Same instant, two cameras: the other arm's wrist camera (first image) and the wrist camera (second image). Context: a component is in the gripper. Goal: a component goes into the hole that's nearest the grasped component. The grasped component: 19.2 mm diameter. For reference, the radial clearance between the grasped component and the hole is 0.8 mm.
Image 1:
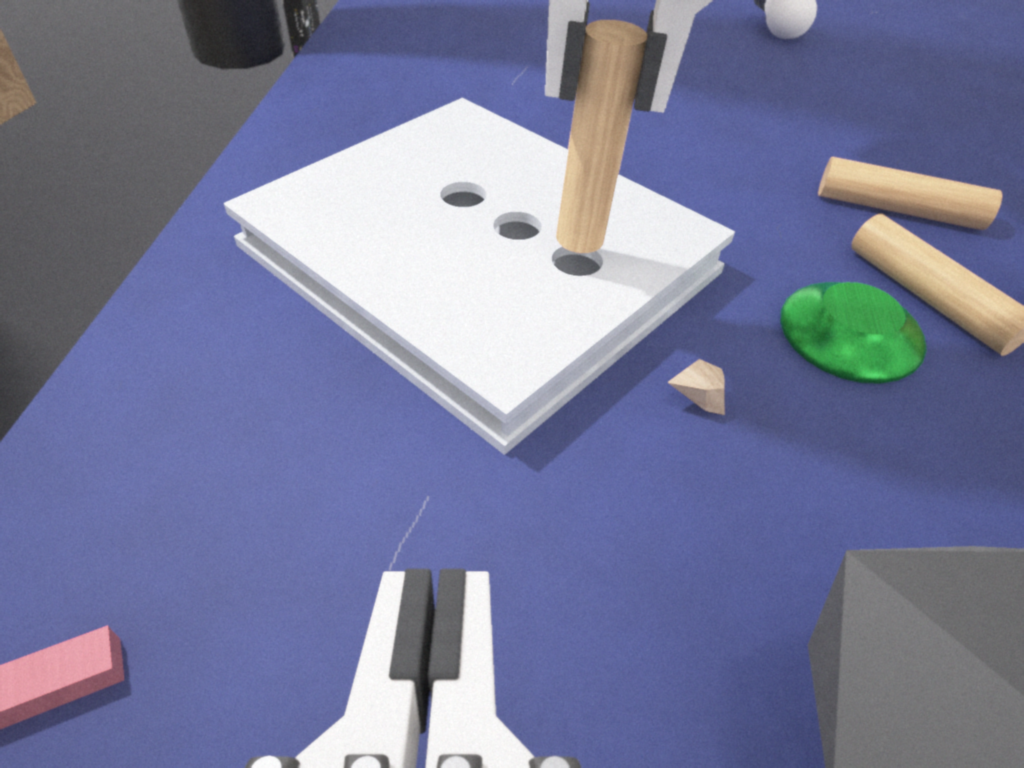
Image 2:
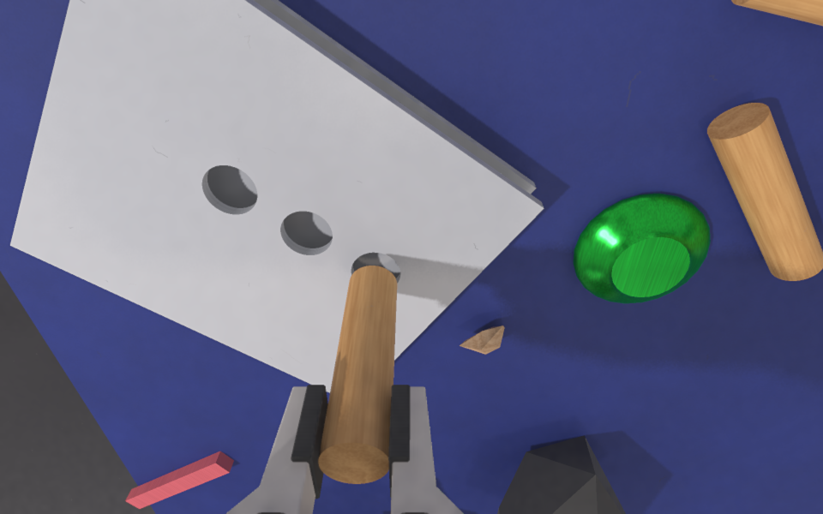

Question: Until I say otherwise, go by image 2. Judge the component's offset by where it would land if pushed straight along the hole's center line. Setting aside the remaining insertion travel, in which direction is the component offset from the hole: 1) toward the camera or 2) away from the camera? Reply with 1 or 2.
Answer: 1
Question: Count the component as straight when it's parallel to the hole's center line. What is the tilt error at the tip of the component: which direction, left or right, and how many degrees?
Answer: Left, 2°
